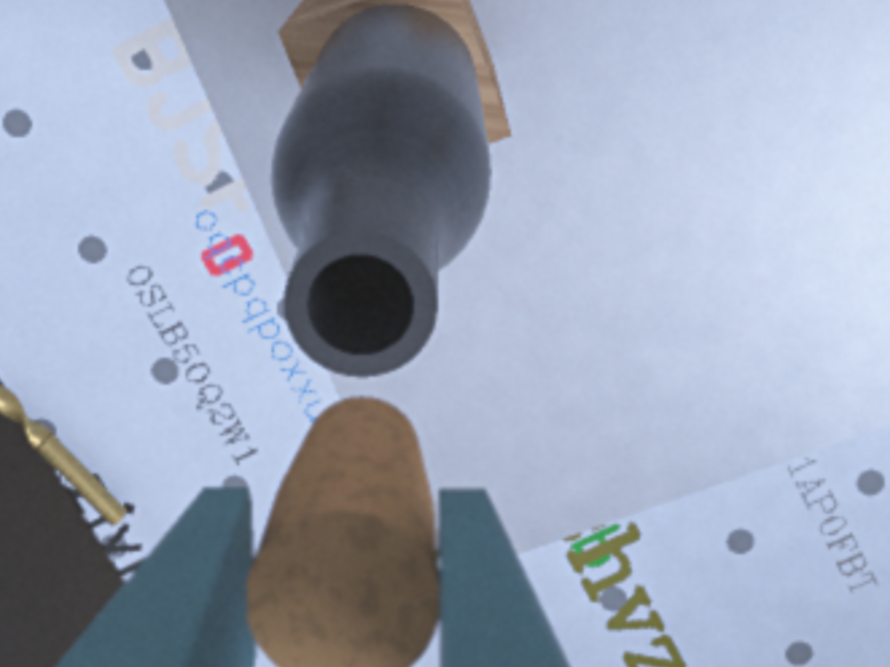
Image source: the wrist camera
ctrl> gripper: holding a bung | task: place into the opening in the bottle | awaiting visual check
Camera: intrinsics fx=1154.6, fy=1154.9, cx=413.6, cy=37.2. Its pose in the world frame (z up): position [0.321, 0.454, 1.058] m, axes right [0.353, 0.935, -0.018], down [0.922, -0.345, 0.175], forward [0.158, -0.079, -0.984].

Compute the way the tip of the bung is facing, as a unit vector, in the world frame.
[0.04, -0.02, -1.00]

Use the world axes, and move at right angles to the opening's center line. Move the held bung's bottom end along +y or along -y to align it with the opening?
-y

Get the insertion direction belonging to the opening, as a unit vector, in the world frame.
[0.00, 0.00, -1.00]

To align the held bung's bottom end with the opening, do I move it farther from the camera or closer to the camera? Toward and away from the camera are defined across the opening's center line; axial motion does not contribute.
farther

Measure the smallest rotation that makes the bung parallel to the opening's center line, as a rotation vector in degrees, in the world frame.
[1, 2, 0]

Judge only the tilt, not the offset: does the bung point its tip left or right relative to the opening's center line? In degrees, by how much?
0°

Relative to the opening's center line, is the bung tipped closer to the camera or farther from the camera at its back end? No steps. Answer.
closer

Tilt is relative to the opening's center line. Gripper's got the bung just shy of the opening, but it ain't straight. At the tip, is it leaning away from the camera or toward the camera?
Away

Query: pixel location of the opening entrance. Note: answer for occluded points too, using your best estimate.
[360, 305]

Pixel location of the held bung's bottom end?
[362, 451]

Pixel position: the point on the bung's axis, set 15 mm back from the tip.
[351, 538]

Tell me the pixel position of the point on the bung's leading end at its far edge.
[354, 504]

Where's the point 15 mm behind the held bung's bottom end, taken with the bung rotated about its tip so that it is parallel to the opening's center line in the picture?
[351, 546]

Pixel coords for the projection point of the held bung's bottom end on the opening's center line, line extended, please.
[331, 491]

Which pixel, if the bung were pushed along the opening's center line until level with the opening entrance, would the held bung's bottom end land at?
[383, 275]
